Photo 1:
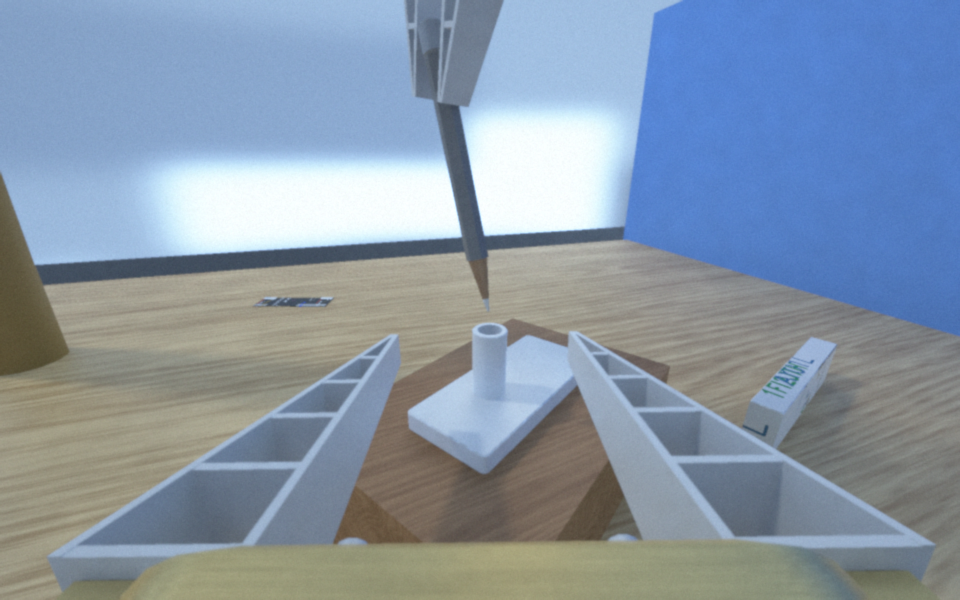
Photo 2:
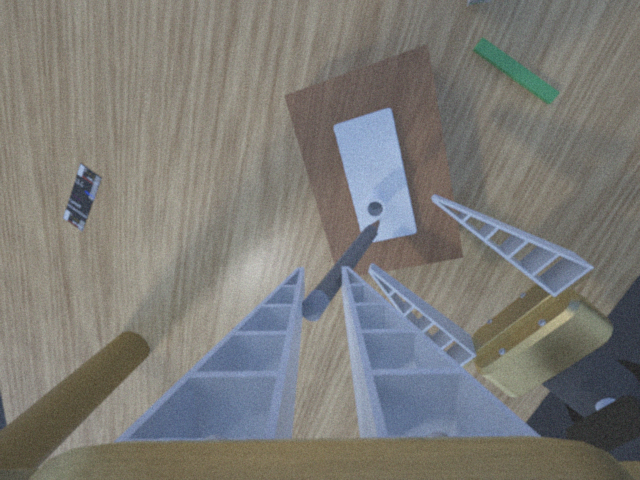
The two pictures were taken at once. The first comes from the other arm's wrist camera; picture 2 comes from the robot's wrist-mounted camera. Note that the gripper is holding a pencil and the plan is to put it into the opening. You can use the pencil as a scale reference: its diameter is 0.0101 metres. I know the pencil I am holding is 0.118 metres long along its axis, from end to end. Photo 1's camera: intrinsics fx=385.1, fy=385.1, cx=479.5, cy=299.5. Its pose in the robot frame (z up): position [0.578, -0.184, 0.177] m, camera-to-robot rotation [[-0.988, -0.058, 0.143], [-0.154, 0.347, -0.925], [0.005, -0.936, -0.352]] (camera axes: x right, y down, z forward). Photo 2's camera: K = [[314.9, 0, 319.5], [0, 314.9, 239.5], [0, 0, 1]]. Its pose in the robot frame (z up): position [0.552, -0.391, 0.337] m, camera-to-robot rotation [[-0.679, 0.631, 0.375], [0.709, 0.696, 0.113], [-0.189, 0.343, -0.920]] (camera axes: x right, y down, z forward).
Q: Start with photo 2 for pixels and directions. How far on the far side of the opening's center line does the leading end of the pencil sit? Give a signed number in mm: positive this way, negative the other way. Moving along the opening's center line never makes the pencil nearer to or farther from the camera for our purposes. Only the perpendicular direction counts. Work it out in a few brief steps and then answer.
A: Photo 2: leading end at [380, 219], opening at [375, 208]
Photo 1: leading end at [488, 311], opening at [489, 329]
Let g be the gap along the axis, d the offset away from photo 2's camera, and s the offset to the right in photo 2
s ≈ 4.4 mm
In photo 2 it looks 7.0 mm out along the axis: 0.25 g + 0.97 d - 0.03 s = 7.0
In photo 1 it looks 8.3 mm out along the axis: 0.91 g - 0.25 d - 0.34 s = 8.3
Solving: g = 11.9 mm, d = 4.3 mm
=> 4.3
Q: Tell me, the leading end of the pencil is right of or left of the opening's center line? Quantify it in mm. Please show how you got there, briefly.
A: Leading end at [380, 219], opening at [375, 208]
Gap along the axis ≈ 11.9 mm
Pushed straight in, it lands at [380, 214]
Its miss has a component of 5.8 px right
Scale that way ≈ 1.33 px/mm
Offset = 5.8 / 1.33 = 4.4 mm
=> 4.4 mm right
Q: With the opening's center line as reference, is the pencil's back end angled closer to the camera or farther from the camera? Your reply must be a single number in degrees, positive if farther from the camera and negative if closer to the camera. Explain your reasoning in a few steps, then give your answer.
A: Leading end at [380, 219]
50 mm back along its center line: [358, 247]
If it were straight, that would be at [379, 243]
The difference has a component of 6.6 px farther from the camera
At about 1.57 px/mm, that's 6.6 / 1.57 = 4.2 mm
Its back end leans asin(4.2 / 50) = 5° that way, so its leading end points closer to the camera
=> 5
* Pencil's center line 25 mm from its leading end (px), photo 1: [477, 257]
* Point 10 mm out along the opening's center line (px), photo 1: [490, 310]
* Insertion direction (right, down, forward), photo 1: [0.00, 0.94, 0.35]
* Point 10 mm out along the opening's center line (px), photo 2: [374, 212]
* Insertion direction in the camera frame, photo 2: [0.19, -0.34, 0.92]
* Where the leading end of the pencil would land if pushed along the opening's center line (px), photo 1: [487, 335]
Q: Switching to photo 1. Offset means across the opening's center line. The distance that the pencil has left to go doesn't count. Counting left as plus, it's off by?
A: 0.9 mm
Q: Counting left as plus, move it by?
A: -0.9 mm
